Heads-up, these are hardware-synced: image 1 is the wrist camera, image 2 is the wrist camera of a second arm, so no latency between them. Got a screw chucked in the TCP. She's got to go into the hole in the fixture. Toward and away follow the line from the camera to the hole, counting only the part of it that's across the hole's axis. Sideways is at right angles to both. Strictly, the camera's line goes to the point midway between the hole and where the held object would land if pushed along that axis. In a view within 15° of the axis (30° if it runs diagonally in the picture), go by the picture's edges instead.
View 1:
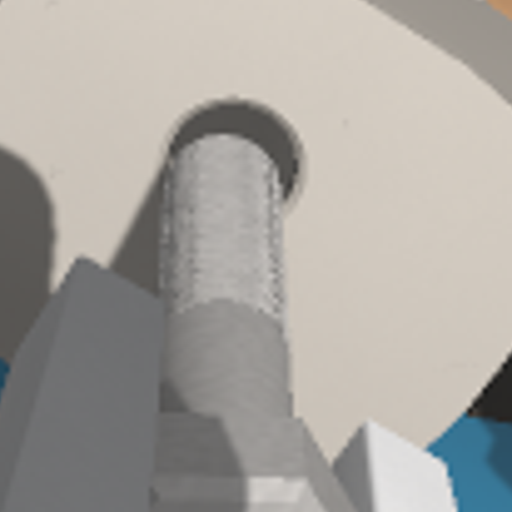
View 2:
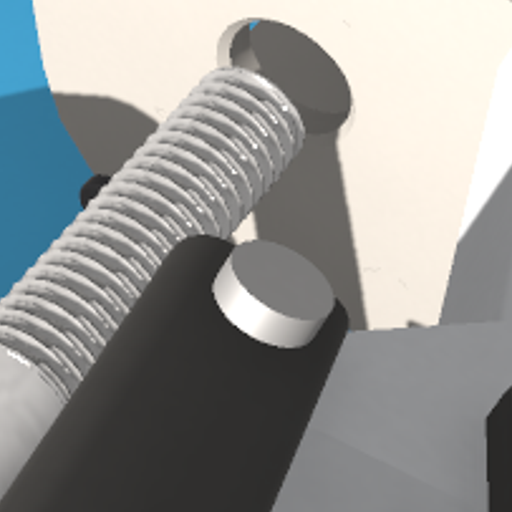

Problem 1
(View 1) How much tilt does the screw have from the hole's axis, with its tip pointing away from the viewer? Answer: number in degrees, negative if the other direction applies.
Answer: -0.6
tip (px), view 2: [253, 112]
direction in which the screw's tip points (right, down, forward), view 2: [0.39, -0.61, 0.69]
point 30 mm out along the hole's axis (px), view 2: [69, 324]
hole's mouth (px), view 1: [231, 170]
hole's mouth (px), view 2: [285, 84]
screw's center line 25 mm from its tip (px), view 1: [222, 312]
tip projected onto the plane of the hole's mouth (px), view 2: [278, 85]
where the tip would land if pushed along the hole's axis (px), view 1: [223, 170]
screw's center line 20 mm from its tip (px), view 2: [115, 272]
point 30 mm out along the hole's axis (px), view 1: [227, 315]
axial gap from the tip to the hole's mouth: 3.8 mm
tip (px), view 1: [222, 186]
